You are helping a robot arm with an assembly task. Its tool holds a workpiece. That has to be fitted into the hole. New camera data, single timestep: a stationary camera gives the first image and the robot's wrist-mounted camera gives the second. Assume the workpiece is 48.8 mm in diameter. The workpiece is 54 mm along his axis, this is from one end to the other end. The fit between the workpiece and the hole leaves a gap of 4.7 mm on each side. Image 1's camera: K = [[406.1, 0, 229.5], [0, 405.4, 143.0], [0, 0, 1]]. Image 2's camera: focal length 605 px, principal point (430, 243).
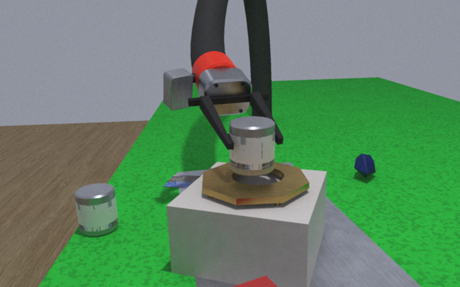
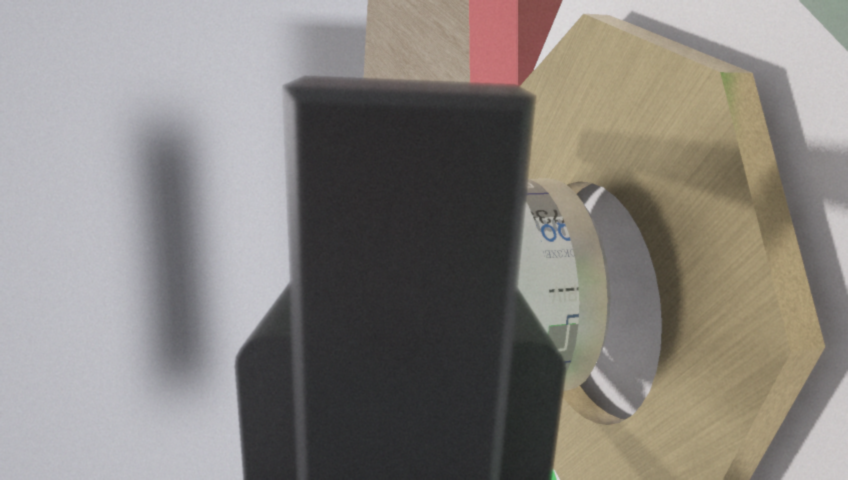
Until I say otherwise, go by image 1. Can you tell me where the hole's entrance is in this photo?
(257, 175)
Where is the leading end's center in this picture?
(252, 168)
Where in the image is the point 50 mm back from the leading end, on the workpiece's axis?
(252, 125)
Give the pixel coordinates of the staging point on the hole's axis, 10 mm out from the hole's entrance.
(257, 166)
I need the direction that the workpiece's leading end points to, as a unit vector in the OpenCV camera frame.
[0.02, 0.95, 0.31]
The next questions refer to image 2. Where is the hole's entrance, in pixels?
(581, 301)
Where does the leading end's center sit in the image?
(557, 282)
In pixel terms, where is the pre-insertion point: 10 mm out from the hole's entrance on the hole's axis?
(545, 305)
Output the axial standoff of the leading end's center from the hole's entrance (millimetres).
8 mm
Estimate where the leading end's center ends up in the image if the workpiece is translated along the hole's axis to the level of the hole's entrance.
(587, 280)
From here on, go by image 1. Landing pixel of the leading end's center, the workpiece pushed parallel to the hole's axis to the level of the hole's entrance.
(252, 175)
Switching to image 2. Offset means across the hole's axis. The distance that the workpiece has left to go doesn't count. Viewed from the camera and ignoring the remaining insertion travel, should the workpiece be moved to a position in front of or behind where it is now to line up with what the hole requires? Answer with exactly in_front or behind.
behind
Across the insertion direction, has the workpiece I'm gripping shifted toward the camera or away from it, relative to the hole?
It has shifted toward the camera.
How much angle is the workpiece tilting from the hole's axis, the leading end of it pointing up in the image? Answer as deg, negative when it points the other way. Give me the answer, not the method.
-1
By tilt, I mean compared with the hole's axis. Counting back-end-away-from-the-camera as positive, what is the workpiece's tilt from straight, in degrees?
2 degrees
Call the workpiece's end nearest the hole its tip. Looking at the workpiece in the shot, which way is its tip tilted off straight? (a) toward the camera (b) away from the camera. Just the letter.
a
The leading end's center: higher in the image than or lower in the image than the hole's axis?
higher
